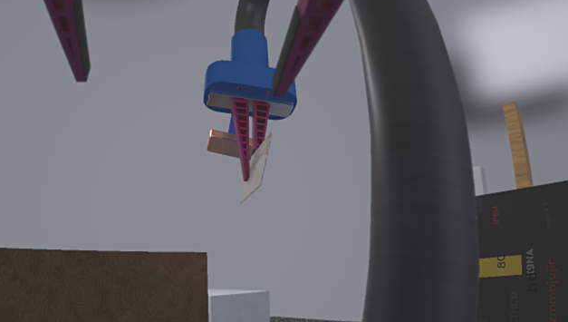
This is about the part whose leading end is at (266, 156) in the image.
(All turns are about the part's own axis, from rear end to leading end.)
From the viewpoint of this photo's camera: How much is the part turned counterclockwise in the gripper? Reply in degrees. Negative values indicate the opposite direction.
-9
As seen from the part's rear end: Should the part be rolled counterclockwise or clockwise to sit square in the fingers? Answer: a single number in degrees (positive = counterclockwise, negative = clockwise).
-9
